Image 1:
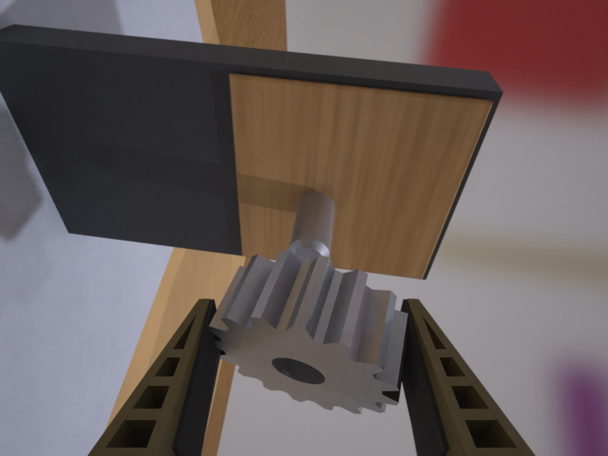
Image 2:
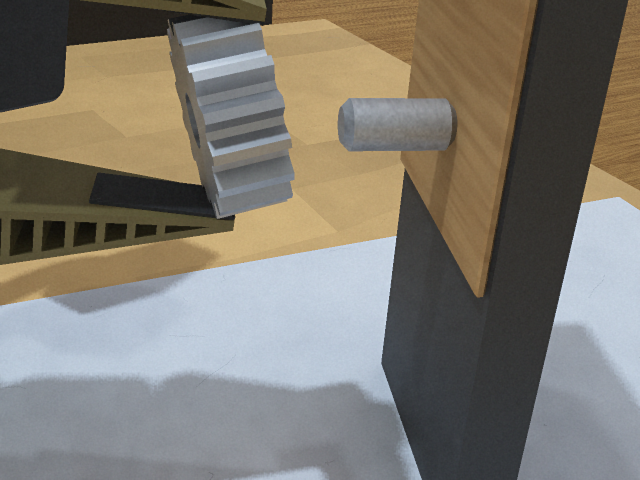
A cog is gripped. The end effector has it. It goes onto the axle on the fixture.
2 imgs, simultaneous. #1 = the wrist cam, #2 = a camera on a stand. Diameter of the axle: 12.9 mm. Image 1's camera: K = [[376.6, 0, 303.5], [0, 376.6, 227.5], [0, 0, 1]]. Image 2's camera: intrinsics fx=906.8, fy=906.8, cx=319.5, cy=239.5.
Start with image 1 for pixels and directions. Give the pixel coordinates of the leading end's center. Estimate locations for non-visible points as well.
[318, 308]

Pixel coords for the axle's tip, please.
[308, 258]

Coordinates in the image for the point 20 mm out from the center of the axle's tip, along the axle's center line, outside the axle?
[299, 311]

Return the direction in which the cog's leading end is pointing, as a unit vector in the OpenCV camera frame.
[0.30, -0.72, 0.62]

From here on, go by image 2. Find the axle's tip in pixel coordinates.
[341, 124]

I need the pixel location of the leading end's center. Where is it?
[264, 104]

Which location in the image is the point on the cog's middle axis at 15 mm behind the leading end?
[202, 118]

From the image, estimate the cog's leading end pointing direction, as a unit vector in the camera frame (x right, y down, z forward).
[0.95, -0.25, 0.20]

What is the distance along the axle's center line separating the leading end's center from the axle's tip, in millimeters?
18.8 mm

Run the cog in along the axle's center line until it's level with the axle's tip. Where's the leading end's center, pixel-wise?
[341, 104]

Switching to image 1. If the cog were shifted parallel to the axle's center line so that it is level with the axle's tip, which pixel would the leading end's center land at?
[324, 258]

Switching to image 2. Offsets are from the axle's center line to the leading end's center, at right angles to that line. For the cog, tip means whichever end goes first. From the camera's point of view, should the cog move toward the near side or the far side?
Toward the far side.

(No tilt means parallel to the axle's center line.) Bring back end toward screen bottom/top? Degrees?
Toward screen top, 13°

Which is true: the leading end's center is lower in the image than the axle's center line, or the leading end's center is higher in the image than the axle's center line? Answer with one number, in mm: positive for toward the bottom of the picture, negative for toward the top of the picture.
-4.9

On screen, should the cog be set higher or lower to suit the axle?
lower

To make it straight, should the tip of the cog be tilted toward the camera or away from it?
The tip should be tilted 4° toward the camera.

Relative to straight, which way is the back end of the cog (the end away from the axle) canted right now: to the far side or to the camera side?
Camera side

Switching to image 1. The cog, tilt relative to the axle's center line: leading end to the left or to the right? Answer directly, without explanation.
right

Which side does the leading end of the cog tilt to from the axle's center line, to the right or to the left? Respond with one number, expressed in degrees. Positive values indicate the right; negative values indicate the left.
10
